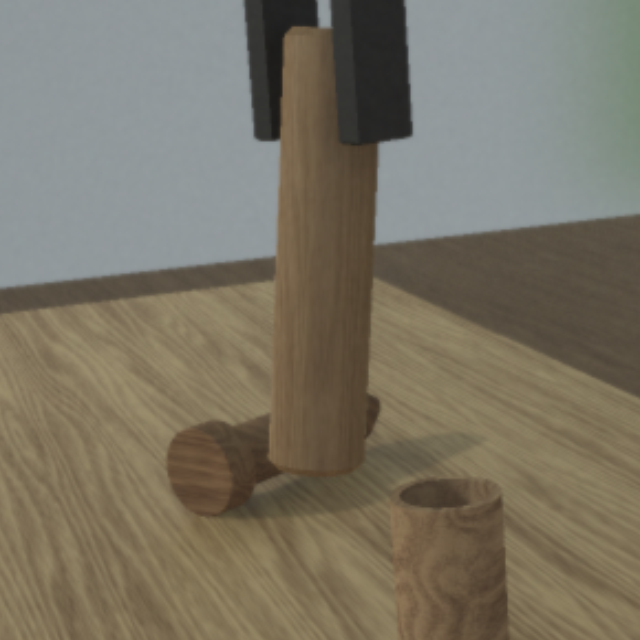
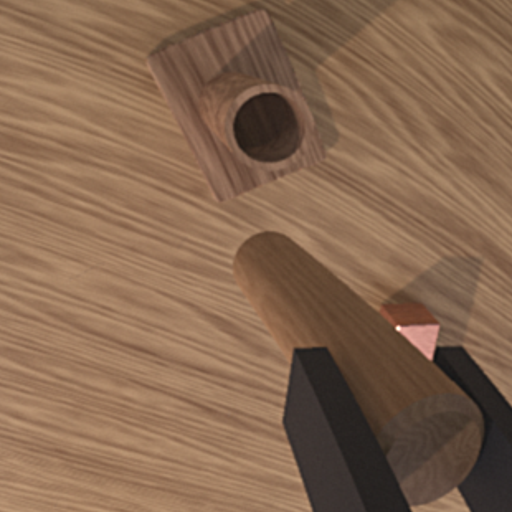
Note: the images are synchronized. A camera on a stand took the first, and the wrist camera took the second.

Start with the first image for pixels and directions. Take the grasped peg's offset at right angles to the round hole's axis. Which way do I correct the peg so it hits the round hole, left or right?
right
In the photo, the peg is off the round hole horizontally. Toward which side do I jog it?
The right side
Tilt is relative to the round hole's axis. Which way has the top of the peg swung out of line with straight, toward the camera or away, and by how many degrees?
Away from the camera, 3°
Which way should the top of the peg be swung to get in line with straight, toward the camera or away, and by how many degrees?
Toward the camera, 3°
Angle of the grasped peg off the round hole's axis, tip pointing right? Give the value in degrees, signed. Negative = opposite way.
-6
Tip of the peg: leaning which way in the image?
Left
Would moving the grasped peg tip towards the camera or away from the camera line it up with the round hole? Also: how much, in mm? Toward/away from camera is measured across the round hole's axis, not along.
away, 26.5 mm
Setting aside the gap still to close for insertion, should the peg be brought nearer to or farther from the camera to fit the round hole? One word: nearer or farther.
farther
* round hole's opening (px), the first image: [445, 493]
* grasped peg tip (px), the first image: [316, 466]
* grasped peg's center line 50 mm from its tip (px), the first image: [324, 260]
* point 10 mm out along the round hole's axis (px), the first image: [443, 456]
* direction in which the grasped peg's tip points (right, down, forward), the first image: [-0.05, 0.99, 0.14]
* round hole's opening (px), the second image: [269, 128]
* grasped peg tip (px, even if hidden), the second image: [266, 264]
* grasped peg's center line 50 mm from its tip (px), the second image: [321, 325]
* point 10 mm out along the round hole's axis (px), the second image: [277, 133]
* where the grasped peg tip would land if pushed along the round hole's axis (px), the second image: [255, 244]
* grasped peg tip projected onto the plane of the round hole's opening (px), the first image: [321, 536]
